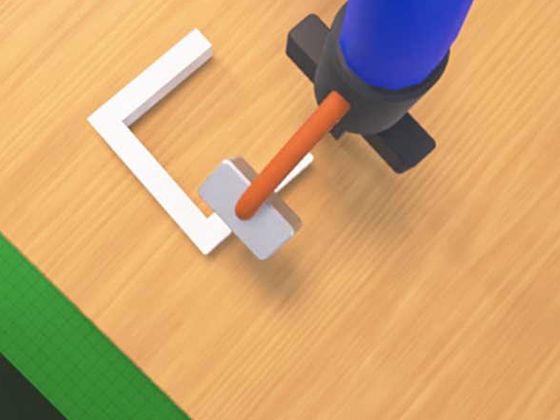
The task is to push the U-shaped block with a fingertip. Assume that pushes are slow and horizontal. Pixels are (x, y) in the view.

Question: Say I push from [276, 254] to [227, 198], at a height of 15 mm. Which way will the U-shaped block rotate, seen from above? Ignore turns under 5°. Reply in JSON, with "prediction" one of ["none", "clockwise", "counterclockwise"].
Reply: {"prediction": "none"}
